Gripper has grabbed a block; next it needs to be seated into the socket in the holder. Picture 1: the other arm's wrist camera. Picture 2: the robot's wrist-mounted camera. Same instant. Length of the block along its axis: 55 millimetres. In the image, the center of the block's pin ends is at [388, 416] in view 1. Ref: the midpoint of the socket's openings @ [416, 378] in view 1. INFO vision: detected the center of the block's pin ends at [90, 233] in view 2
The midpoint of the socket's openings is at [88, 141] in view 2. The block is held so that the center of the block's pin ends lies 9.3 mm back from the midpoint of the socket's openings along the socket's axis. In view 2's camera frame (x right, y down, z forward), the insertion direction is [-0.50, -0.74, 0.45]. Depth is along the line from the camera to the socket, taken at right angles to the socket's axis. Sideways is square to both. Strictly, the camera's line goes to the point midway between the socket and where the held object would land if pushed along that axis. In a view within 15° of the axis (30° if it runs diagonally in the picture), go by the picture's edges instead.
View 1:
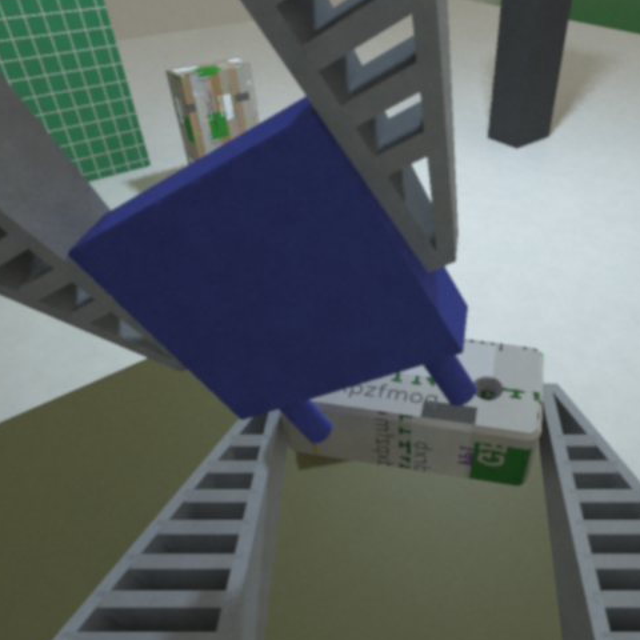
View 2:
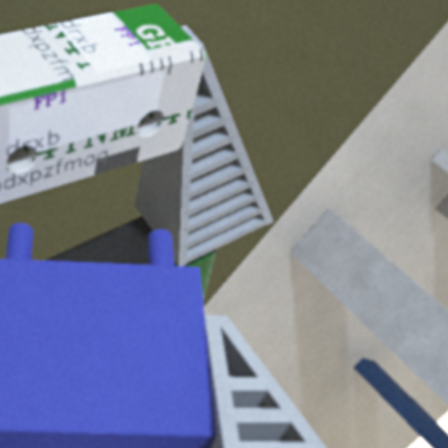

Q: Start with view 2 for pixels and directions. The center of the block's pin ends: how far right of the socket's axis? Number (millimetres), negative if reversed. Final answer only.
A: -11.9

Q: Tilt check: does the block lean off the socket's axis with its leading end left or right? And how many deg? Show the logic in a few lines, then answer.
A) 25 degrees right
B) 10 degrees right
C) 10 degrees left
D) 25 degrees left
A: Leading end at [90, 233]
50 mm back along its center line: [87, 424]
If it were straight, that would be at [212, 403]
The difference has a component of 107.1 px left
At about 5.12 px/mm, that's 107.1 / 5.12 = 20.9 mm
Its tail end leans asin(20.9 / 50) = 25° that way, so its leading end points right
So: A

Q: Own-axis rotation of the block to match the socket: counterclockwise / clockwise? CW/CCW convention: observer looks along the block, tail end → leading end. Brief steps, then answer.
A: Across its leading end, its midline runs from [9, 229] to [171, 236]
Matched to the socket, that would run from [9, 226] to [170, 239]
So it's rolled about 3° counterclockwise
So: clockwise

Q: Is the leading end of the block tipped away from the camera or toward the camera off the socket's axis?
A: away

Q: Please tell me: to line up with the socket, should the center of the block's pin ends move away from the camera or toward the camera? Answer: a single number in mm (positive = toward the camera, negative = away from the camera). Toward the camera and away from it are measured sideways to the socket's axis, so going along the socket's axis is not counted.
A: 14.9

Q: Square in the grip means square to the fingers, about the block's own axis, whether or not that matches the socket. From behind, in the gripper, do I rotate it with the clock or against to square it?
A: against

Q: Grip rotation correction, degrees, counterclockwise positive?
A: +2°
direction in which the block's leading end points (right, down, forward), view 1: [0.48, 0.66, 0.58]
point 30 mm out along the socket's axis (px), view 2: [162, 235]
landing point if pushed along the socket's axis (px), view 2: [71, 206]
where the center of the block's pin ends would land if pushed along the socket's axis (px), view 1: [389, 444]
